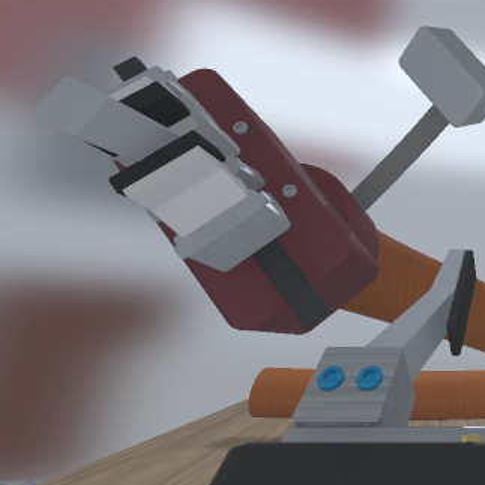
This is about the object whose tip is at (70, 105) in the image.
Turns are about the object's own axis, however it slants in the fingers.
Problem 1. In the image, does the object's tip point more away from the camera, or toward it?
toward

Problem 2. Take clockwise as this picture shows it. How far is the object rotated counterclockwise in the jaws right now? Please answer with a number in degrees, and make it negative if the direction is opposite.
22

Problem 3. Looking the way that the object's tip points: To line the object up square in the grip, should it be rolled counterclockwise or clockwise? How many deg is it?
counterclockwise, 22 degrees

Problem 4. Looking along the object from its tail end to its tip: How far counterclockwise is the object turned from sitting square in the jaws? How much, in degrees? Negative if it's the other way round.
-22
